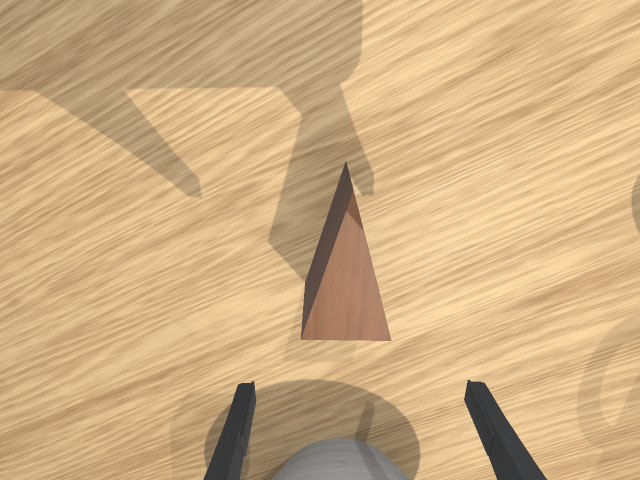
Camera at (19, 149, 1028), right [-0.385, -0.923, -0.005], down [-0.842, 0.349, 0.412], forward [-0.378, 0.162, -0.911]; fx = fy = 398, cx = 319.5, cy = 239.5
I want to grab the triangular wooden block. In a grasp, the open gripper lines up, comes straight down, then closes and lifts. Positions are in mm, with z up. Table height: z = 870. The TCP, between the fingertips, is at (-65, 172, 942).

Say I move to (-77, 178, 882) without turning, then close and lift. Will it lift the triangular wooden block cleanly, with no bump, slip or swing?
No.
